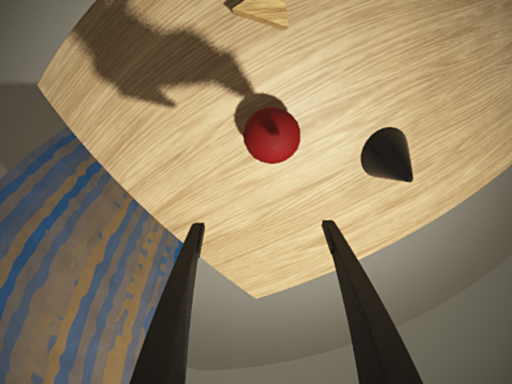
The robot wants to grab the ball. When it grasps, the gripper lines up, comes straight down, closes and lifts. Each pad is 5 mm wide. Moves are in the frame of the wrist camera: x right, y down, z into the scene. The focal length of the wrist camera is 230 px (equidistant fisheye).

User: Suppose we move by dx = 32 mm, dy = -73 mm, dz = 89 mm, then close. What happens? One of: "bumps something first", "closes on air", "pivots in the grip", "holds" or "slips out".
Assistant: bumps something first

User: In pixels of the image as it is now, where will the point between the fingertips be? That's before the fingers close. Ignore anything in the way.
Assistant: (292, 139)

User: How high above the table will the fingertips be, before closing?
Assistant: 32 mm

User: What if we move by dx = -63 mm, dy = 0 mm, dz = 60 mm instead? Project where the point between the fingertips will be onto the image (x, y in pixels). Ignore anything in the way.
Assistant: (190, 214)

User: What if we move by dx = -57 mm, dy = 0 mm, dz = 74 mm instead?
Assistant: (201, 212)

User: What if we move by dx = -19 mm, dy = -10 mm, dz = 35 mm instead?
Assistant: (237, 205)

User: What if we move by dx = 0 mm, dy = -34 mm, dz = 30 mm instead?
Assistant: (262, 172)
